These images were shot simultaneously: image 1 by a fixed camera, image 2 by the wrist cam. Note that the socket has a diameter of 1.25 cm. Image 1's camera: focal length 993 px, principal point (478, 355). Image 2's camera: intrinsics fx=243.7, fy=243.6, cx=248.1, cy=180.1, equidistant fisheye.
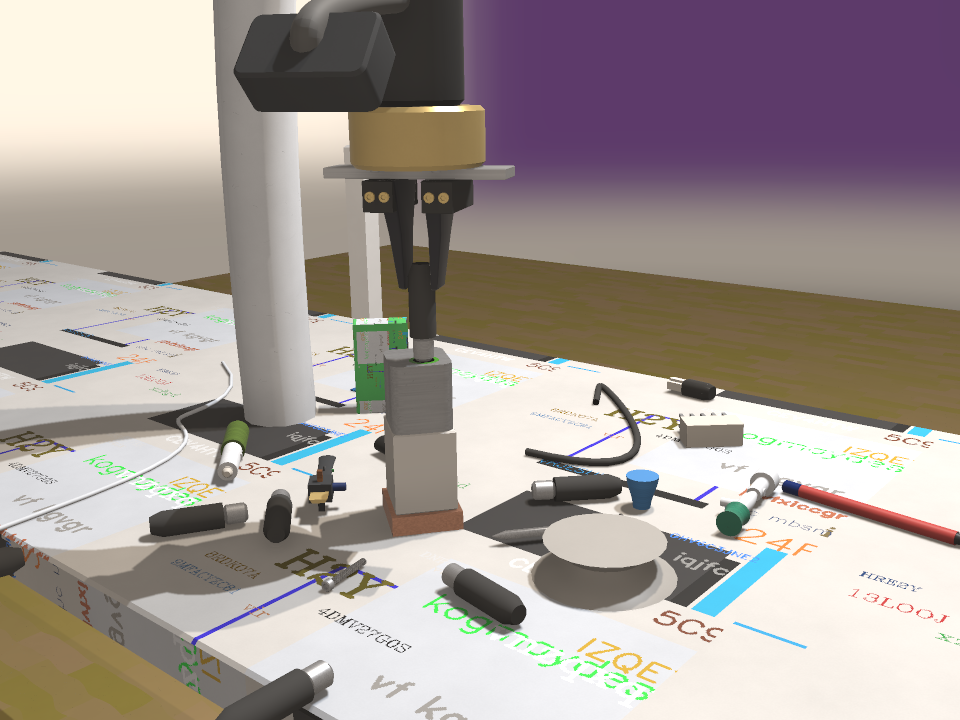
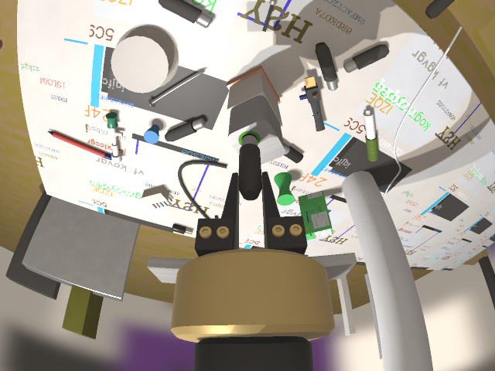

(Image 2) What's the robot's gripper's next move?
It's lined up and straight, so push it straight in.
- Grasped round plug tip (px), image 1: (423, 359)
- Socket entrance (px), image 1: (423, 359)
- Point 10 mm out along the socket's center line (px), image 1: (423, 343)
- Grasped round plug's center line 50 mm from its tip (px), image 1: (421, 273)
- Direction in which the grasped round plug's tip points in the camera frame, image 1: [0.01, 0.97, 0.26]
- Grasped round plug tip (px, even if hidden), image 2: (249, 139)
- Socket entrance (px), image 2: (249, 139)
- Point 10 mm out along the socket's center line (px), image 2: (249, 147)
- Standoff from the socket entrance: 0.2 mm
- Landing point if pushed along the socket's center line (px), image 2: (249, 139)
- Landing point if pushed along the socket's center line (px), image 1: (423, 359)
